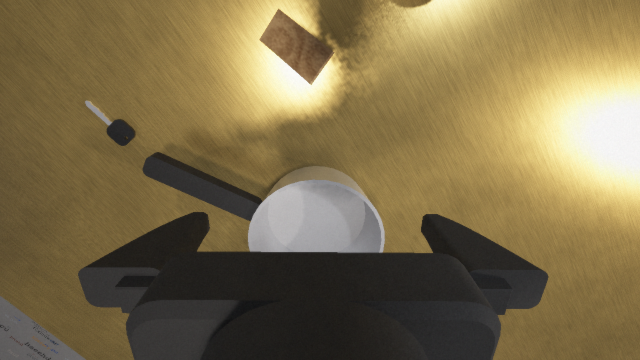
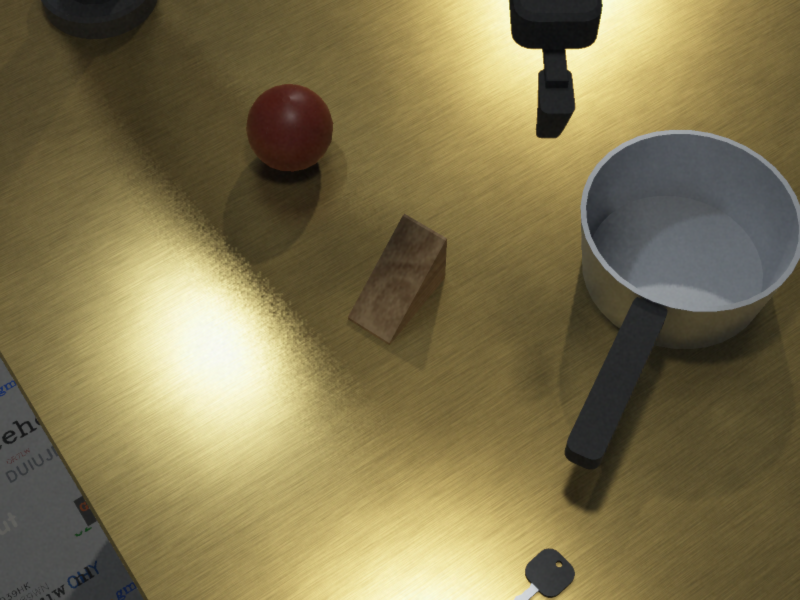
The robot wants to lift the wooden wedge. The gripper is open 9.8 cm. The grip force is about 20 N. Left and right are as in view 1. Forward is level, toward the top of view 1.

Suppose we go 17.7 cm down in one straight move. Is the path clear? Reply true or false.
true
